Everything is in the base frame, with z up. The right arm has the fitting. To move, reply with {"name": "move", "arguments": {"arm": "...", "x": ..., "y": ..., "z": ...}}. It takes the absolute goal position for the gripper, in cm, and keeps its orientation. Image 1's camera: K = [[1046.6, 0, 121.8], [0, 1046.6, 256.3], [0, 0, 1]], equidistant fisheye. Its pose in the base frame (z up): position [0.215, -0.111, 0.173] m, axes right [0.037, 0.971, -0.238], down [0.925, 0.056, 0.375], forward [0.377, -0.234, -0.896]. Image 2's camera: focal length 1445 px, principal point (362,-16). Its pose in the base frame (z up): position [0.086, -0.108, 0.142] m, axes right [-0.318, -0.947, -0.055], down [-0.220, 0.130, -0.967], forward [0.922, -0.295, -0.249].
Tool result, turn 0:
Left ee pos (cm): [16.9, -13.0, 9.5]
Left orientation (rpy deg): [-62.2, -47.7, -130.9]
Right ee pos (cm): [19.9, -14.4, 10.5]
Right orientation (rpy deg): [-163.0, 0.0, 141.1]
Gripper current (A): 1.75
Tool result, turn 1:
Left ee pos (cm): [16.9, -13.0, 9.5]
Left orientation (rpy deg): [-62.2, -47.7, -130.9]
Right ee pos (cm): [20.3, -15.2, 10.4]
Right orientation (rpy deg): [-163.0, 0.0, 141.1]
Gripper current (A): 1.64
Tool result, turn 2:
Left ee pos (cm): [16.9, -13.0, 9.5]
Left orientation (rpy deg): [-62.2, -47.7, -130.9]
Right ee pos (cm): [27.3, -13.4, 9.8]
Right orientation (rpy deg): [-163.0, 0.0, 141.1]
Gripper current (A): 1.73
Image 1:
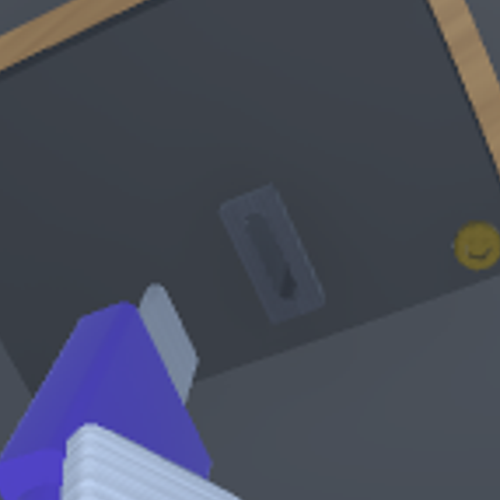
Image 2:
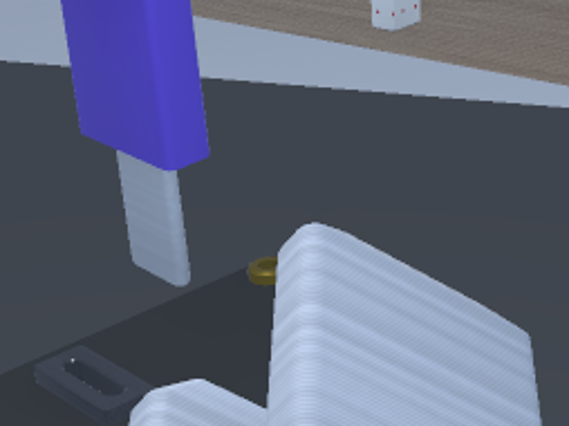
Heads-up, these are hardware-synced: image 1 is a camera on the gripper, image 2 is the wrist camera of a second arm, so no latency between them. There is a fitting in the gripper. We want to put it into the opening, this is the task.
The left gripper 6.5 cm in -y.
{"name": "move", "arguments": {"arm": "left", "x": 16.9, "y": -19.5, "z": 9.5}}

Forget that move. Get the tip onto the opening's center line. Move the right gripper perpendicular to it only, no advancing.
{"name": "move", "arguments": {"arm": "right", "x": 26.7, "y": -12.2, "z": 9.8}}

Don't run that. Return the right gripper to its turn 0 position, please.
{"name": "move", "arguments": {"arm": "right", "x": 19.9, "y": -14.4, "z": 10.5}}
